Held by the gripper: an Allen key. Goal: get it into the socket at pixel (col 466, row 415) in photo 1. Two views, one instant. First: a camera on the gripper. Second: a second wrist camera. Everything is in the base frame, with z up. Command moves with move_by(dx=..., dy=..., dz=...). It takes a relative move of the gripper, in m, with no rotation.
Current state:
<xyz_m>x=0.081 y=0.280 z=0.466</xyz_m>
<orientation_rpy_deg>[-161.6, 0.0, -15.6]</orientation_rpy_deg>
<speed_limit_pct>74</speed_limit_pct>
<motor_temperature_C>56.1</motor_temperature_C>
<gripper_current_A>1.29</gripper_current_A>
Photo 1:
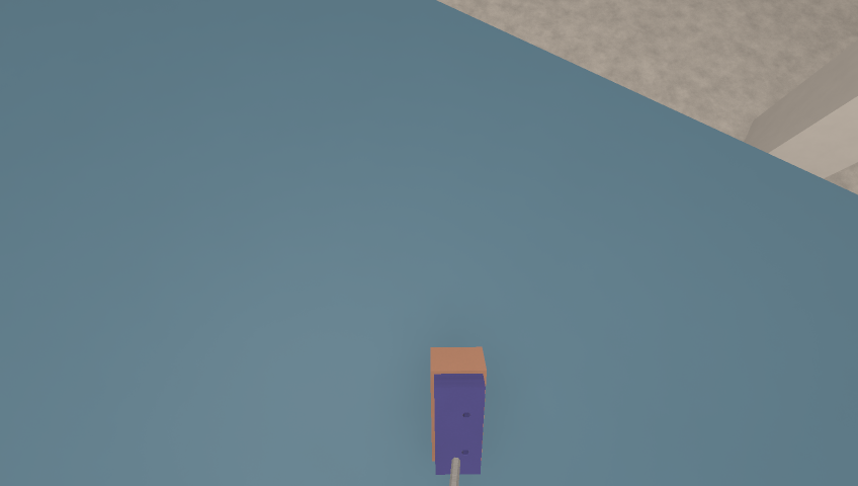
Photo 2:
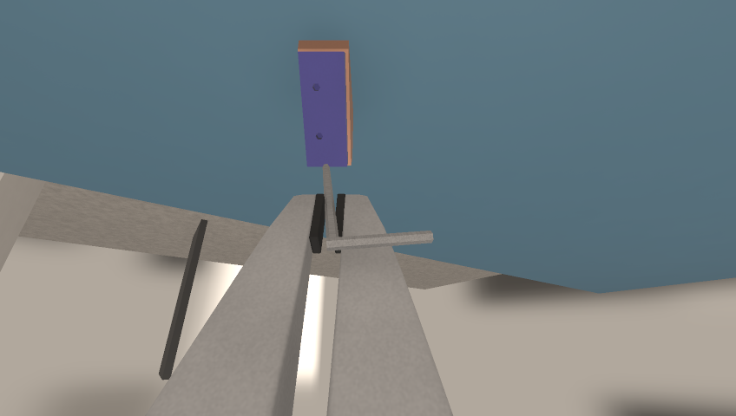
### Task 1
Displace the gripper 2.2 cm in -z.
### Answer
move_by(dx=0.000, dy=0.000, dz=-0.022)
